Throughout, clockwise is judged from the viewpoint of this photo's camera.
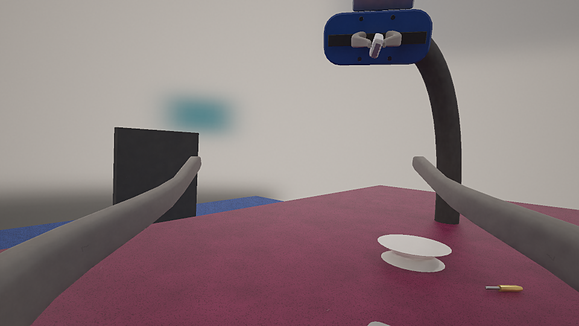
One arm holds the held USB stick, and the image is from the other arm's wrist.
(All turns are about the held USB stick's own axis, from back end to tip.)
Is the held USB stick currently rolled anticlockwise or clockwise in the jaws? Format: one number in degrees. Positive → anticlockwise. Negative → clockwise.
-18
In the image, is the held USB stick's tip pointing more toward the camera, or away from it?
Toward
